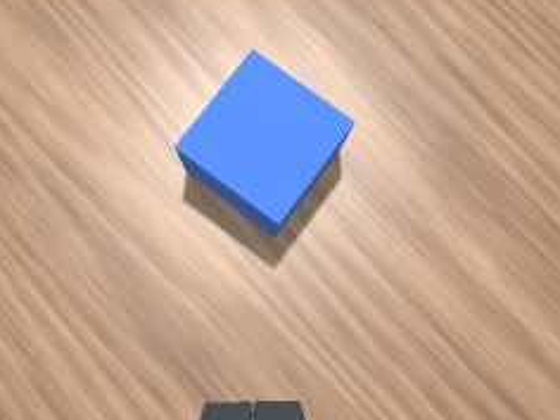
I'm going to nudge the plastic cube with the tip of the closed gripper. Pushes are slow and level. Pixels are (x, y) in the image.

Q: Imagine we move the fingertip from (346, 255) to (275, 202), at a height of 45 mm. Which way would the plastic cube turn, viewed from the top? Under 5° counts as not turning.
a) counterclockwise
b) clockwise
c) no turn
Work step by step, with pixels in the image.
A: In the image, it goes mostly left.
The center of mass is at (264, 149). Projected to the push's height, it's at (264, 139).
The push's line passes below the center of mass.
Pushing left, below the center of mass, turns it clockwise.
Answer: b
